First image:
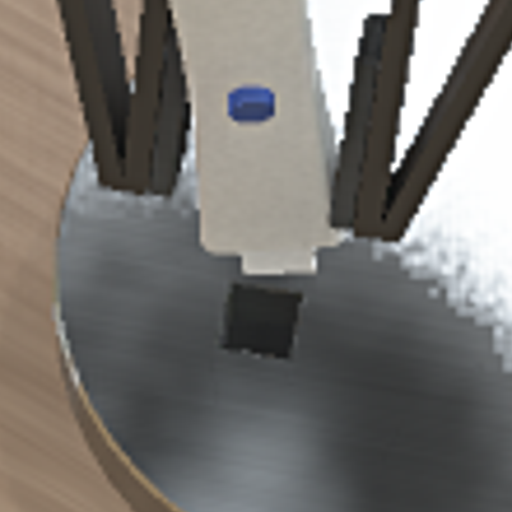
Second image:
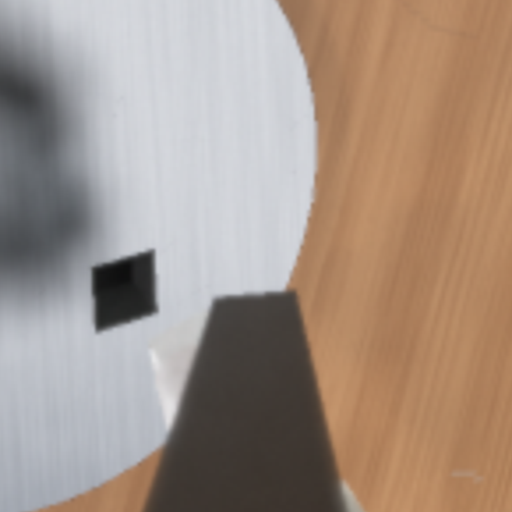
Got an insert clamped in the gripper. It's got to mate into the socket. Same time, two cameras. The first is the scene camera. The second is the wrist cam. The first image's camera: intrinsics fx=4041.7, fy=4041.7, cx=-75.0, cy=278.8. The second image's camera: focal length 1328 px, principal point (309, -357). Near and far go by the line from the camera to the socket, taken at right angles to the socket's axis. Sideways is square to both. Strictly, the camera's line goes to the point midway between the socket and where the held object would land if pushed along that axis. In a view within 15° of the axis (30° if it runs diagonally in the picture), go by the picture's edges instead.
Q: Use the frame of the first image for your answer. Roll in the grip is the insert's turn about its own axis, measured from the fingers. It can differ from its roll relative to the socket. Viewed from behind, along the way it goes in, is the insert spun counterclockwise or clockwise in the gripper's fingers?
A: counterclockwise
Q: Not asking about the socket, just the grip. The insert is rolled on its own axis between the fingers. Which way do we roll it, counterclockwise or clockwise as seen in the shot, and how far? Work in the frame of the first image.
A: Clockwise, 12°
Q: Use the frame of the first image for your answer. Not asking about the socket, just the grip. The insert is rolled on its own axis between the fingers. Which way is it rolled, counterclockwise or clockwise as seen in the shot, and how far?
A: Counterclockwise, 12°
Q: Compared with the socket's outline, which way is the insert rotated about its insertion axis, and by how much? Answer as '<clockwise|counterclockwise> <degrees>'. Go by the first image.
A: counterclockwise 12
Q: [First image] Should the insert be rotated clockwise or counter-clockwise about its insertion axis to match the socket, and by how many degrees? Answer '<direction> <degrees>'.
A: clockwise 12
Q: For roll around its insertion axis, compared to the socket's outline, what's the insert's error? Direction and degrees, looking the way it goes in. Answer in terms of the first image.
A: Counterclockwise 12°
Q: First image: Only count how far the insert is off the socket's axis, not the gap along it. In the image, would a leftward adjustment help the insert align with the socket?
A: Yes
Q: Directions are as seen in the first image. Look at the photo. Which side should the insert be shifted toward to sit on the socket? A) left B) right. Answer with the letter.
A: A
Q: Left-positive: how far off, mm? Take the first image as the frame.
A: -1.1 mm
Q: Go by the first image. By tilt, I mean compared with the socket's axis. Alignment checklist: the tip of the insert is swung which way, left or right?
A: right
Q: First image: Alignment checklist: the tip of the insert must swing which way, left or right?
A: left
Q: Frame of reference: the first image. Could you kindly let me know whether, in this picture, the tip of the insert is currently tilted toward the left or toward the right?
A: The tip is tilted toward the right.
